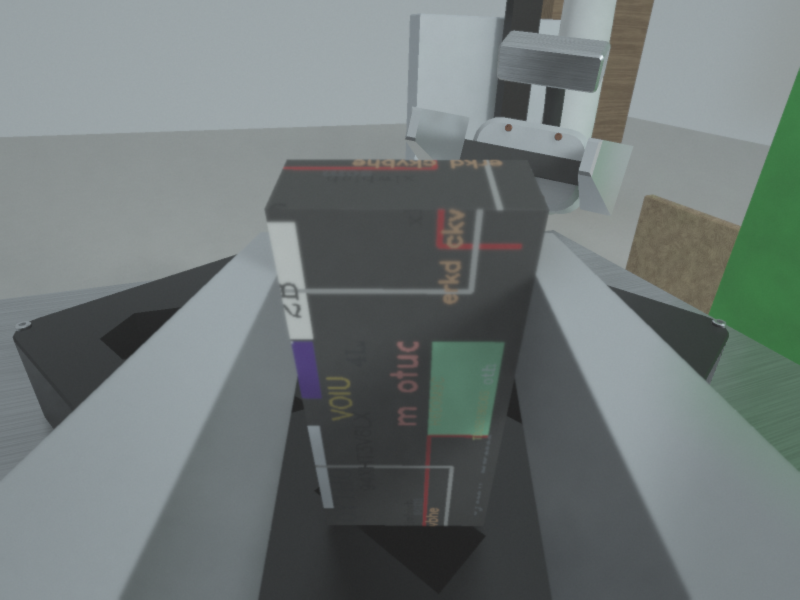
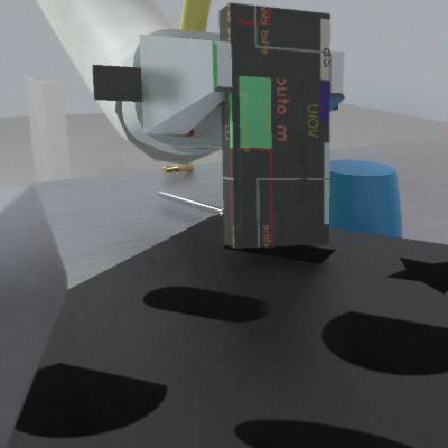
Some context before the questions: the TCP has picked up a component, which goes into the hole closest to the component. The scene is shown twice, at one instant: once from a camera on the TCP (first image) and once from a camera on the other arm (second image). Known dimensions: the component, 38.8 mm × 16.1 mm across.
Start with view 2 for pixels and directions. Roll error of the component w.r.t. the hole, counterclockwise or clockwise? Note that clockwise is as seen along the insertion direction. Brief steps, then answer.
Across its lower end, its midline runs from x=229, y=245 to x=321, y=241
Matched to the hole, that would run from x=232, y=241 to x=322, y=246
So it's rolled about 40° counterclockwise
Answer: counterclockwise
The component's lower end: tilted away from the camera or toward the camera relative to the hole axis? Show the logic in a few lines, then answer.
If it were straight, the component would be seen about 72° from end-on
It's seen about 83° from end-on
Its top leans 83 - 72 = 11° away from the camera, so its lower end points toward the camera
Answer: toward
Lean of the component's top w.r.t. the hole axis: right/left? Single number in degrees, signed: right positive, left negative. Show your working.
Lower end at x=277, y=243
50 mm back along its center line: x=275, y=116
If it were straight, that would be at x=280, y=117
The difference has a component of 4.5 px left
At about 2.64 px/mm, that's 4.5 / 2.64 = 1.7 mm
Its top leans asin(1.7 / 50) = 2° that way, so its lower end points right
Answer: -2
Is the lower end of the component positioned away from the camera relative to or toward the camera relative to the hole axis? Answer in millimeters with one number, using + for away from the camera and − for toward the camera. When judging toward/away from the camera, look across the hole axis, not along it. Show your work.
View 2: lower end at x=277, y=243, hole at x=279, y=249
View 1: lower end at x=405, y=495, hole at x=396, y=512
Let g be the gap along the axis, d the offset away from view 2's camera, and s the offset to the right in view 2
s ≈ -1.2 mm
In view 2 it looks 2.1 mm out along the axis: 0.95 g + 0.32 d = 2.1
In view 1 it looks 4.2 mm out along the axis: 0.62 g - 0.74 d + 0.24 s = 4.2
Solving: g = 3.3 mm, d = -3.3 mm
Answer: -3.3
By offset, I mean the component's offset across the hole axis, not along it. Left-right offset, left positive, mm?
1.2 mm
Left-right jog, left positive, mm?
-1.2 mm
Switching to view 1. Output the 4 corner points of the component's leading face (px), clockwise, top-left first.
x=334, y=467, x=476, y=467, x=483, y=526, x=327, y=525
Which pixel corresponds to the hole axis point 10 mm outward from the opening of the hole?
x=397, y=485
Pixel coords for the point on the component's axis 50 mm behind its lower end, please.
x=406, y=362
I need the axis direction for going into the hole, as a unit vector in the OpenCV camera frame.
[-0.03, 0.88, 0.47]
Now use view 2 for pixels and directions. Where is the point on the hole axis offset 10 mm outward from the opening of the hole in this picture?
x=280, y=225
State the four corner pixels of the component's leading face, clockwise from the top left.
x=224, y=243, x=314, y=239, x=329, y=244, x=234, y=248
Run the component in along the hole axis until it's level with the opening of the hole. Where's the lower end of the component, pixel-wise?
x=276, y=251
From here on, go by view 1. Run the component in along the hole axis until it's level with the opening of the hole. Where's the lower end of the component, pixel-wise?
x=405, y=503
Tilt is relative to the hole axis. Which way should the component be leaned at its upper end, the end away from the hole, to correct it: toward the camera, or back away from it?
Back away from it
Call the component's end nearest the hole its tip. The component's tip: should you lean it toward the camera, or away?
toward
